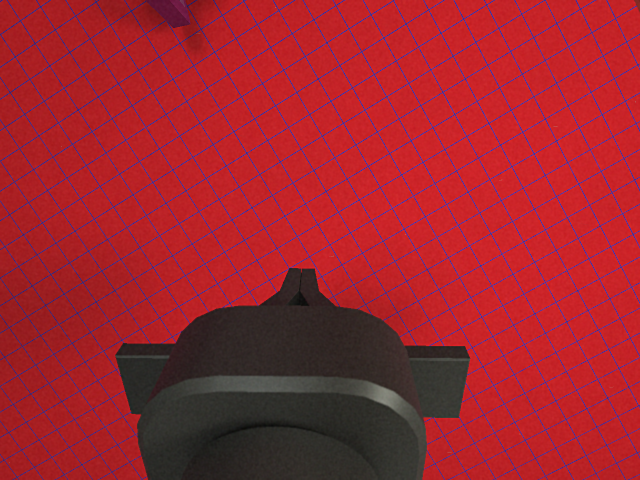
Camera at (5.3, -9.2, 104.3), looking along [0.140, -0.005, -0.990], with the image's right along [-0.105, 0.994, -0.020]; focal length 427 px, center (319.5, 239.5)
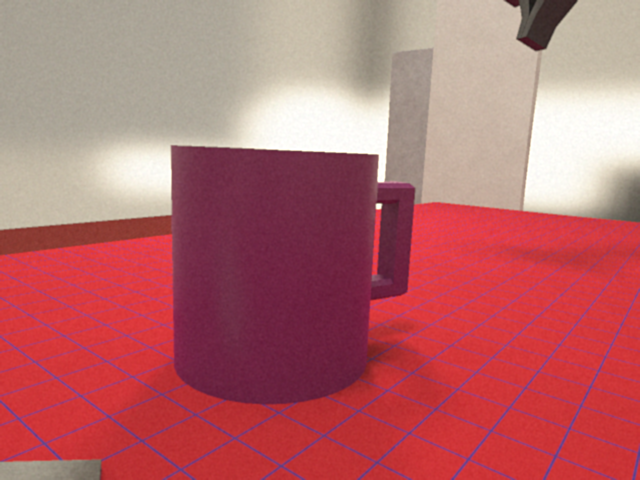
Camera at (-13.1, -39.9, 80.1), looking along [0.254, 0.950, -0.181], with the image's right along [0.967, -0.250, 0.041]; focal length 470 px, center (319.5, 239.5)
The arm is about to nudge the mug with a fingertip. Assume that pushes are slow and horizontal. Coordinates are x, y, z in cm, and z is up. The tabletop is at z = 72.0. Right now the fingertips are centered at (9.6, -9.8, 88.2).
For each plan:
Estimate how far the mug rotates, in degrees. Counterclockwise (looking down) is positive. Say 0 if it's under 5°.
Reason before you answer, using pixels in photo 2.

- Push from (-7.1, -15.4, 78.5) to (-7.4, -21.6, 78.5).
Center of mass: (287, 270)
Path: (312, 184) to (341, 195)
Looking along the push, its line passes 2.2 cm left of the center of mass.
Pushing on the left turns it clockwise.
Answer: -23
